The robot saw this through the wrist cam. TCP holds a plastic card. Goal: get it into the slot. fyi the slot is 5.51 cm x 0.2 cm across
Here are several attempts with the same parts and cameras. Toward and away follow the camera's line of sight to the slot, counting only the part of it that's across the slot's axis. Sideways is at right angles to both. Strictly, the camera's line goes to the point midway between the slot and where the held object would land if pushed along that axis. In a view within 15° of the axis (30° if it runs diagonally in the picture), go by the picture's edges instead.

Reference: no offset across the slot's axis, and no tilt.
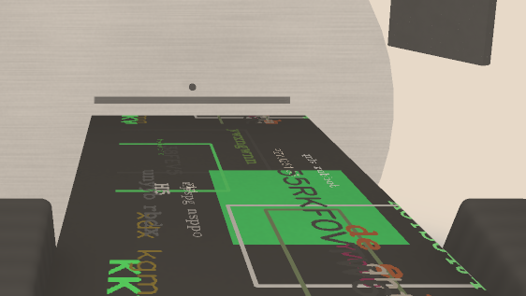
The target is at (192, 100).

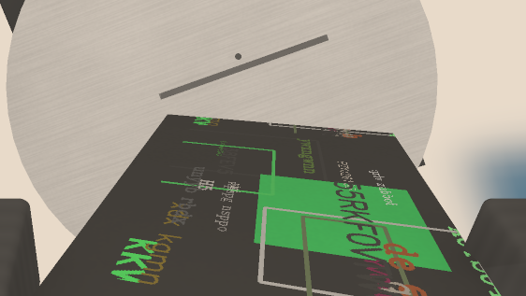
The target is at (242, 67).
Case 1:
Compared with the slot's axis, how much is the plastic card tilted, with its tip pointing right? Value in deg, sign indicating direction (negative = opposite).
12.4
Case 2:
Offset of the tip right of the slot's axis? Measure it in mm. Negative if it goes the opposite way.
3
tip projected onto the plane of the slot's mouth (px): (251, 88)

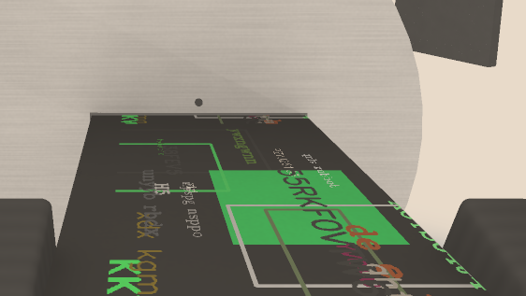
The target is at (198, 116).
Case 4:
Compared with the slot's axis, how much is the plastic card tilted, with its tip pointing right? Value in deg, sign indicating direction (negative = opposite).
-0.2
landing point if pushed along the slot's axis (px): (198, 116)

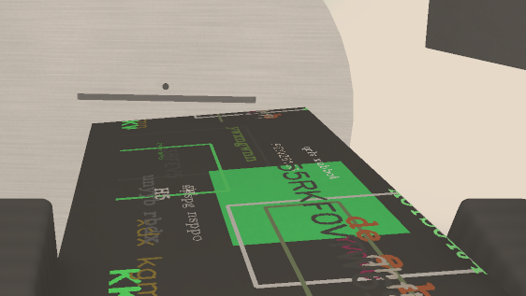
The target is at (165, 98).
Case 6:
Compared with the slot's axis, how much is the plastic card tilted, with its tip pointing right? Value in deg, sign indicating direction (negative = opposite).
-3.9
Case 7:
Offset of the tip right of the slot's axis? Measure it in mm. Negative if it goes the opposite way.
9
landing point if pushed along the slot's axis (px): (193, 87)

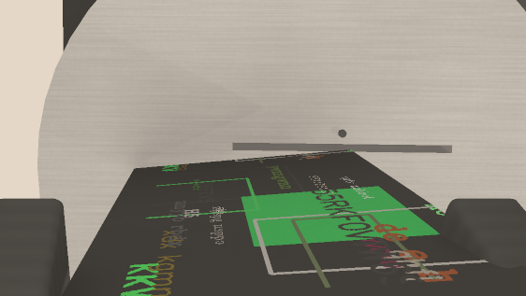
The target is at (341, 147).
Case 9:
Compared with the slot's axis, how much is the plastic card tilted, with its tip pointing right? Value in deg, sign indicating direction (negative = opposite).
5.3
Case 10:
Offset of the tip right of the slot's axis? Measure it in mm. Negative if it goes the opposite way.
-26
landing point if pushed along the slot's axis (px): (238, 157)

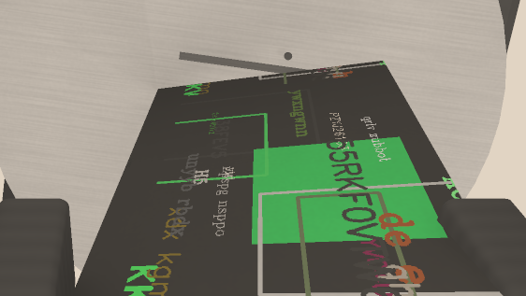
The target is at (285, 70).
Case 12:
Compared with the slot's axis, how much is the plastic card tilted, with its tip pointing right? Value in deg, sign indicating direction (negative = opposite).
11.7
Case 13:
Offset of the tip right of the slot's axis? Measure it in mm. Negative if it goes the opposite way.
-7
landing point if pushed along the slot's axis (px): (258, 70)

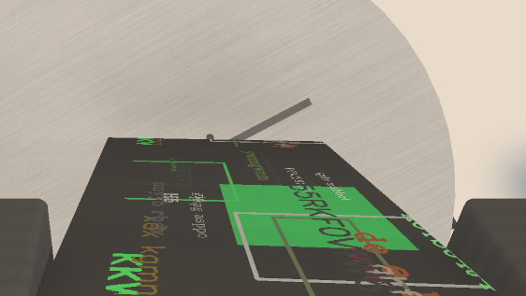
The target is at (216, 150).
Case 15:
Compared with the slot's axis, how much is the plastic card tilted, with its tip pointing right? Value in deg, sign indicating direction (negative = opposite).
0.0
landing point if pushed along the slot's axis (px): (212, 135)

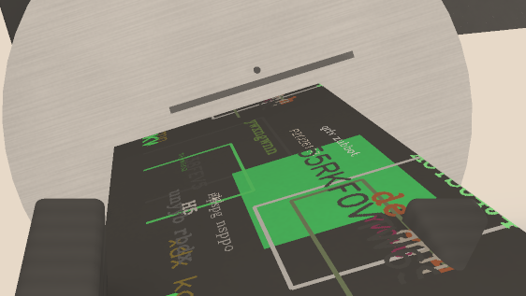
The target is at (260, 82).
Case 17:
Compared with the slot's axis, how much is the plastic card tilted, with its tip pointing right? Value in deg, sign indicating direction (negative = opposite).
-2.8
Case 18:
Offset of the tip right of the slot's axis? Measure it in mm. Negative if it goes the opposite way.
-15
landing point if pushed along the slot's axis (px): (208, 105)
